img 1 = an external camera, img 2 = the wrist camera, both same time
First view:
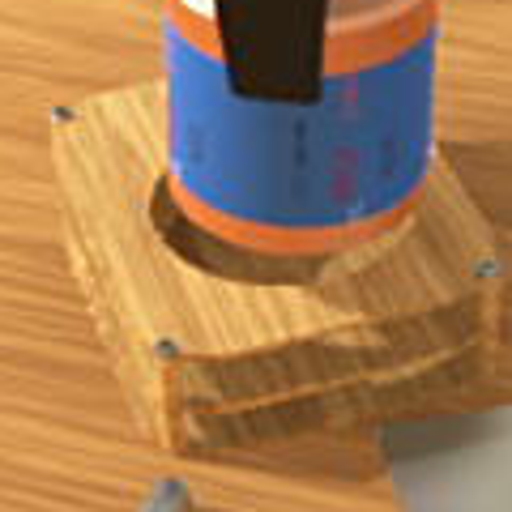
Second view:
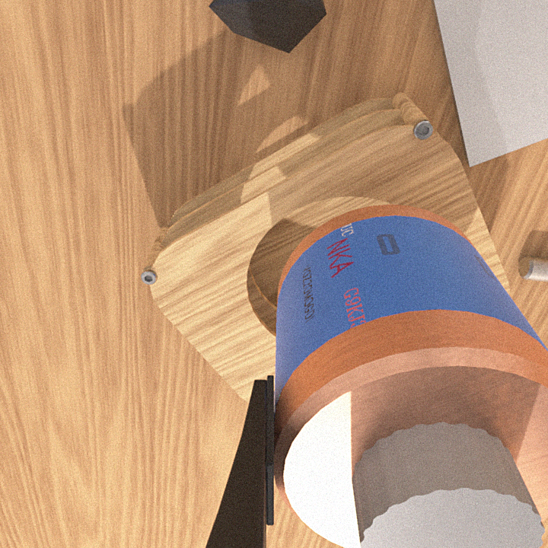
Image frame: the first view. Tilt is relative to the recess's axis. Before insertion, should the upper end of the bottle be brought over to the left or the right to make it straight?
left
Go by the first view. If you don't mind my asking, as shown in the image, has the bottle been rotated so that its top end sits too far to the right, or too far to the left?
Its top end sits 3° too far to the right.
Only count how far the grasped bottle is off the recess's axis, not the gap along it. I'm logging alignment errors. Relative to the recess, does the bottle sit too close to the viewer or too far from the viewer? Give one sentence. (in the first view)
It sits too close to the viewer.
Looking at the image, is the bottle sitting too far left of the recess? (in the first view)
No
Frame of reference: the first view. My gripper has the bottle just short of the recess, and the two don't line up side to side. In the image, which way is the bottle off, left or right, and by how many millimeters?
Right, 3.5 mm
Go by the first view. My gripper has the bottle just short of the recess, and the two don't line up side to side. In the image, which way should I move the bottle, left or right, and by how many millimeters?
Left, 3.5 mm
